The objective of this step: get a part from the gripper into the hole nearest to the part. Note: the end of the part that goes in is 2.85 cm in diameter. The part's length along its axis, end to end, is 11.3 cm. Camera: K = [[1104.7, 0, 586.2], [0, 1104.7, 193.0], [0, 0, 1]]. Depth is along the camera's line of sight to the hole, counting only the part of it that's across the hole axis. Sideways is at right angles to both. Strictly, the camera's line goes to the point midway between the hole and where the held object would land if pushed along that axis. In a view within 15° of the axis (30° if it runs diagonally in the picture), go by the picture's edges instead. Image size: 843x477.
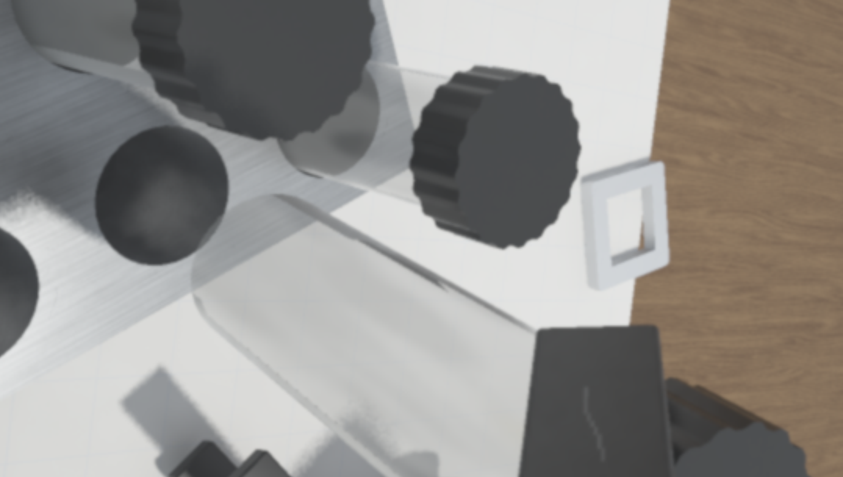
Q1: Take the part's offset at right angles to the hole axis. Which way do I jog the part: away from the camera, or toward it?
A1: away

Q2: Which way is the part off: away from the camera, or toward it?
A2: toward

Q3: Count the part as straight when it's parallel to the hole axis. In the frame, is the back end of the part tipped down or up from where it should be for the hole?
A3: down

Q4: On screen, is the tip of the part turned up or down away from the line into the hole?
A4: up

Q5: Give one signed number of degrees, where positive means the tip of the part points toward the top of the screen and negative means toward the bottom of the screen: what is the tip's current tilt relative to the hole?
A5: 6

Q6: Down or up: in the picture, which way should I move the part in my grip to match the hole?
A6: up

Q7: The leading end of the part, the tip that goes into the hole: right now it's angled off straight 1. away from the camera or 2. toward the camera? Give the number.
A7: 1

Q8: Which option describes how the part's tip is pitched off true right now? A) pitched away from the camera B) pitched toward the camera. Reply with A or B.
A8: A
